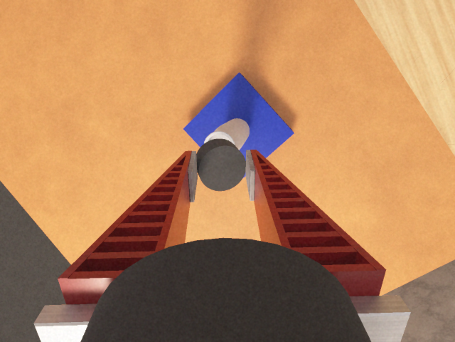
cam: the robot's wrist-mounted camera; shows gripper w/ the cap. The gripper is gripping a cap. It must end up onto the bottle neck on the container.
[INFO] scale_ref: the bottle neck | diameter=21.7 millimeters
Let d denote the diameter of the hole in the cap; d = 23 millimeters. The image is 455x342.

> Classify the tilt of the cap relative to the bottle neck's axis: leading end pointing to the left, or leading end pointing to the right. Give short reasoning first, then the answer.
Leading end at (217, 160)
10 mm back along its center line: (221, 167)
If it were straight, that would be at (214, 164)
The difference has a component of 7.1 px to the right
At about 1.77 px/mm, that's 7.1 / 1.77 = 4.0 mm
Its back end leans asin(4.0 / 10) = 24° that way, so its leading end points to the left
Final answer: Left
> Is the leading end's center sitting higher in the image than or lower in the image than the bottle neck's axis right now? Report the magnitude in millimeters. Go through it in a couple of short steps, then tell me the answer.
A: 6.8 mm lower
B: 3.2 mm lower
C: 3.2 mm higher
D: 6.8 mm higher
Leading end at (217, 160), bottle neck at (219, 147)
Gap along the axis ≈ 27.0 mm
Pushed straight on, it lands at (224, 152)
Its miss has a component of 4.8 px toward the bottom of the picture
Scale that way ≈ 1.48 px/mm
Offset = 4.8 / 1.48 = 3.2 mm
Final answer: B
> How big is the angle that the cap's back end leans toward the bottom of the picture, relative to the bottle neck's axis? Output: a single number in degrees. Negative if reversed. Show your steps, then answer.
Leading end at (217, 160)
10 mm back along its center line: (221, 167)
If it were straight, that would be at (214, 164)
The difference has a component of 3.2 px toward the bottom of the picture
At about 1.76 px/mm, that's 3.2 / 1.76 = 1.8 mm
Its back end leans asin(1.8 / 10) = 10° that way, so its leading end points toward the top of the picture
Final answer: 10
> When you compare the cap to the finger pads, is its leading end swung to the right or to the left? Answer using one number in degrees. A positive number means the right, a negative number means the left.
-14
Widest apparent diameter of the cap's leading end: 46 px
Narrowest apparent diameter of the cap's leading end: 41 px
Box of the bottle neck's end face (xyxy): [204, 131, 234, 162]
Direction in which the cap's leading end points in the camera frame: [-0.27, -0.40, 0.88]
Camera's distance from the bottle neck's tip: 20.5 cm
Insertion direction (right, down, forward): [0.15, -0.23, 0.96]
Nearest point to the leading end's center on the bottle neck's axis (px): (211, 154)
